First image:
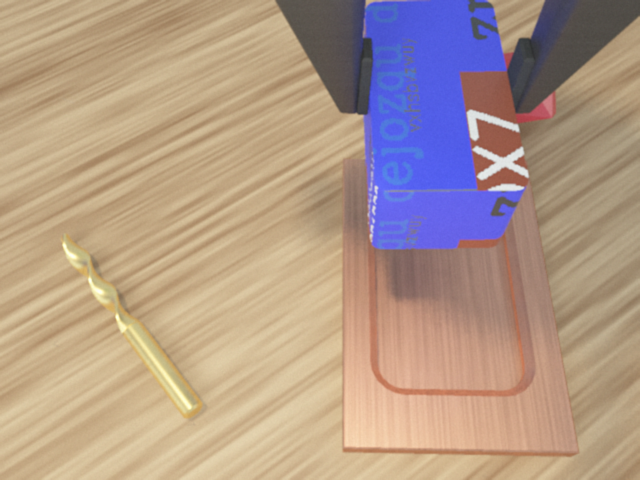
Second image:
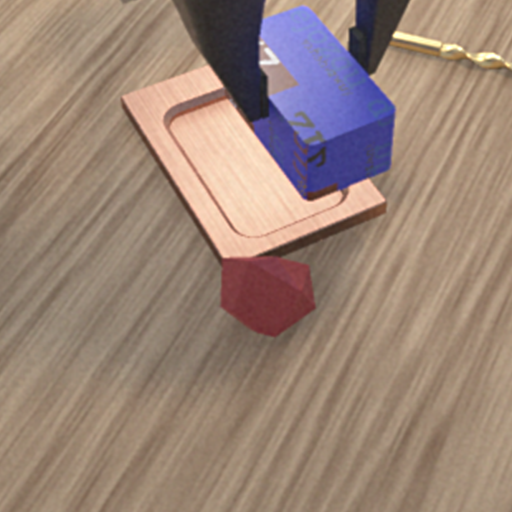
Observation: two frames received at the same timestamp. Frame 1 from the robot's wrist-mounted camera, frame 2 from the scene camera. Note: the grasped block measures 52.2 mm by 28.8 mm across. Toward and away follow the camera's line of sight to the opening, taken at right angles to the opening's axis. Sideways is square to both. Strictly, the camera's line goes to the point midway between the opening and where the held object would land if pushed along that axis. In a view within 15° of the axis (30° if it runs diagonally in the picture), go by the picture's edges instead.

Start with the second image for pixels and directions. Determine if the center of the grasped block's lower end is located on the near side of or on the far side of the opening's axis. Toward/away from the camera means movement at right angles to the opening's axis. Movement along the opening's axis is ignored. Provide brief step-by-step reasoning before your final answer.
The second image: lower end at (305, 127), opening at (253, 153)
The first image: lower end at (425, 152), opening at (444, 274)
Let g be the gap along the axis, d the offset away from the second image's camera, and s the offset to the right in the second image
s ≈ 15.7 mm
In the second image it looks 6.8 mm out along the axis: 0.69 g + 0.72 d - 0.02 s = 6.8
In the first image it looks 25.2 mm out along the axis: 0.47 g - 0.88 d + 0.04 s = 25.2
Solving: g = 25.3 mm, d = -14.4 mm
So: near side

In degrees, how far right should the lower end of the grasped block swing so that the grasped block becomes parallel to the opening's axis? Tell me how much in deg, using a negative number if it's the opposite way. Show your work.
Lower end at (305, 127)
20 mm back along its center line: (306, 77)
If it were straight, that would be at (305, 77)
The difference has a component of 1.5 px right
At about 3.54 px/mm, that's 1.5 / 3.54 = 0.4 mm
Its top leans asin(0.4 / 20) = 1° that way, so its lower end points left
So: 1

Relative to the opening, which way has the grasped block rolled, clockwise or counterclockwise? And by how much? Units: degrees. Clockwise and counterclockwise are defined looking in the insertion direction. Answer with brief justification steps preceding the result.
Across its lower end, its midline runs from (261, 144) to (347, 111)
Matched to the opening, that would run from (261, 143) to (348, 112)
So it's rolled about 1° counterclockwise
So: counterclockwise, 1 degree

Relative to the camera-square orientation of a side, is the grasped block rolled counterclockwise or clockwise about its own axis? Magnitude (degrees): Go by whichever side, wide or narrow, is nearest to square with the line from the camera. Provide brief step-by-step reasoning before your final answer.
Across its lower end, its midline runs from (261, 144) to (347, 111)
Square to the camera, that would run from (256, 126) to (354, 129)
So it's rolled about 31° counterclockwise
So: counterclockwise, 31 degrees

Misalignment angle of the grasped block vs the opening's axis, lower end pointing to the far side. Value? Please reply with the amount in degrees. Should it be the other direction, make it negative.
0

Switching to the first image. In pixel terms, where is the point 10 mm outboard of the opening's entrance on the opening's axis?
(452, 256)

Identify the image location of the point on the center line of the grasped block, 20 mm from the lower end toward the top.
(437, 94)

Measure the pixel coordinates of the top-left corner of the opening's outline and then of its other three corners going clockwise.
(373, 179), (499, 180), (530, 388), (379, 385)

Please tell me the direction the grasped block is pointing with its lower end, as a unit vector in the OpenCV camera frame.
[0.02, 0.49, 0.87]

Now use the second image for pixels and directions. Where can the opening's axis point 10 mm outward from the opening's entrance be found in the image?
(252, 130)

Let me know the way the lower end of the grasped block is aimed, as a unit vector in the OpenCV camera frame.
[-0.02, 0.76, 0.65]

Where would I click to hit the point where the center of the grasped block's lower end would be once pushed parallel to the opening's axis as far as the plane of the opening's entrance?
(305, 186)

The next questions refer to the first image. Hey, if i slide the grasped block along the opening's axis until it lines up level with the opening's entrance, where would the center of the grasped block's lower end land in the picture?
(411, 208)
